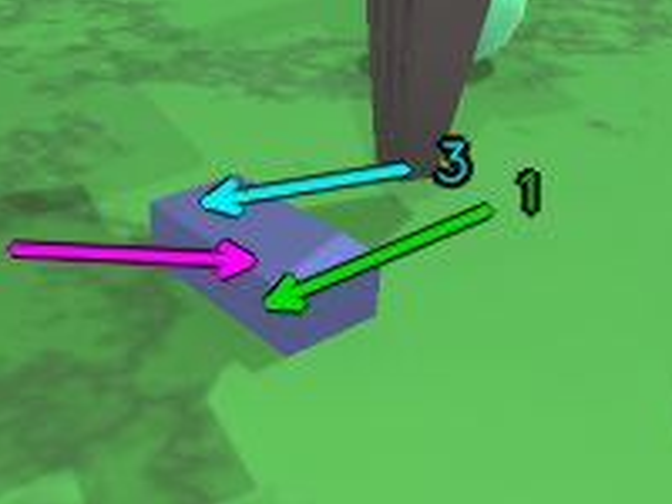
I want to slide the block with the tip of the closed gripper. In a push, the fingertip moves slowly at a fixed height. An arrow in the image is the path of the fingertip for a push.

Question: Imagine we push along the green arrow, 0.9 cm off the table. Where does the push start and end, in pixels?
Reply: From (487, 210) to (270, 303)

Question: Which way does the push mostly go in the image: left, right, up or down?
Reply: left

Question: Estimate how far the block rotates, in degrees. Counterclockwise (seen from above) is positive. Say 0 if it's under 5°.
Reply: -52
